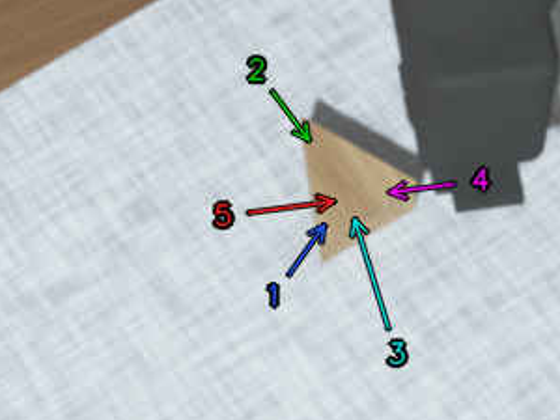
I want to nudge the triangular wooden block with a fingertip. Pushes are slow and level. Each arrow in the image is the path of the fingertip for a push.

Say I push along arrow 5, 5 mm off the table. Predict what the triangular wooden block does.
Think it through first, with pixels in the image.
The push goes from (248, 212) to (333, 201).
In the image, it goes mostly right.
The center of mass is at (345, 191). Projected to the push's height, it's at (345, 199).
The push's line passes through the center of mass.
Pushing right, through the center of mass, slides it with almost no turn.
Answer: It slides along with almost no turn.
